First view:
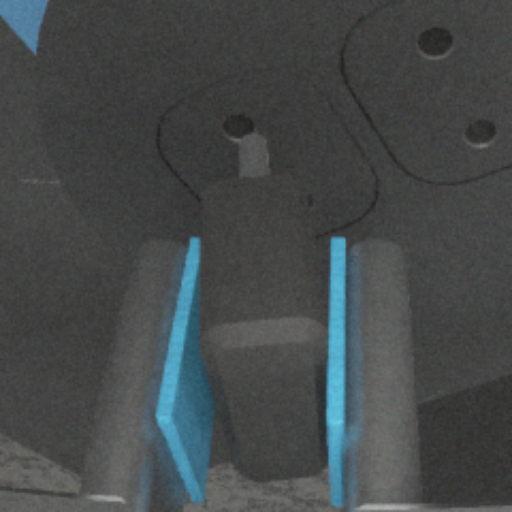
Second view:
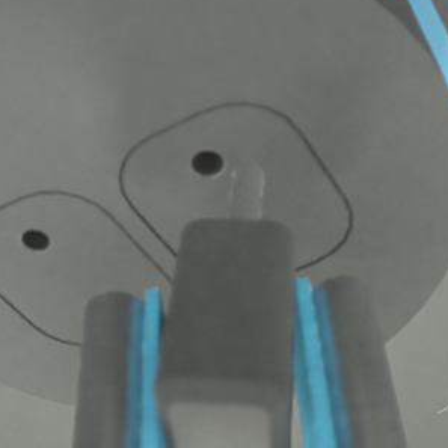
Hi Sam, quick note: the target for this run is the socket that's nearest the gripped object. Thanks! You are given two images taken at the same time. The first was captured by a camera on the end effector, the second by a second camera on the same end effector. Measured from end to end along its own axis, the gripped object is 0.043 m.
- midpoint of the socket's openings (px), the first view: (269, 167)
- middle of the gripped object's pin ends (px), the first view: (258, 189)
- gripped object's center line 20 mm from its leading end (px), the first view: (264, 281)
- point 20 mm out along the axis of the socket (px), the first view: (262, 259)
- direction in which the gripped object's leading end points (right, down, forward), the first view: [-0.15, -0.72, 0.68]
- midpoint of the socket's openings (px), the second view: (239, 204)
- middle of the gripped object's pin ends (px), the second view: (251, 217)
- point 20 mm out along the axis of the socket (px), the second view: (243, 300)
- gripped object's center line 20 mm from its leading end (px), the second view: (241, 320)
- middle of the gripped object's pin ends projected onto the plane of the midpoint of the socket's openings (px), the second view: (250, 199)
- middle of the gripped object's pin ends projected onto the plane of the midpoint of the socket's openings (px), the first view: (259, 172)
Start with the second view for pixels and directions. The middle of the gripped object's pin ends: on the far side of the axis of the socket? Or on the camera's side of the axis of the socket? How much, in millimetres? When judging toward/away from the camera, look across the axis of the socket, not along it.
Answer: 1 mm to the camera's side
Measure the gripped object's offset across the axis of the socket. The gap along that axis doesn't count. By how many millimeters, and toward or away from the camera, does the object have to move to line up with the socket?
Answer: 1 mm away from the camera.
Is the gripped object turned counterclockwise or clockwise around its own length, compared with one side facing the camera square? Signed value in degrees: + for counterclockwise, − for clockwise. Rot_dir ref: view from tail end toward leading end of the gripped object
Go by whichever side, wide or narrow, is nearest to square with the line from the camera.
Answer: 6
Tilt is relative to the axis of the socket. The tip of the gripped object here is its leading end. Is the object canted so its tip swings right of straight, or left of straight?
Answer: Right
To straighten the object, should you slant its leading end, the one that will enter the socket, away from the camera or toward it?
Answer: away
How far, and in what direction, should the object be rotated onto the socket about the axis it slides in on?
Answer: 27 degrees counterclockwise
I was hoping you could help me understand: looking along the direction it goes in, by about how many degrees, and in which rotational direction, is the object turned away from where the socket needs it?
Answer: 27° clockwise
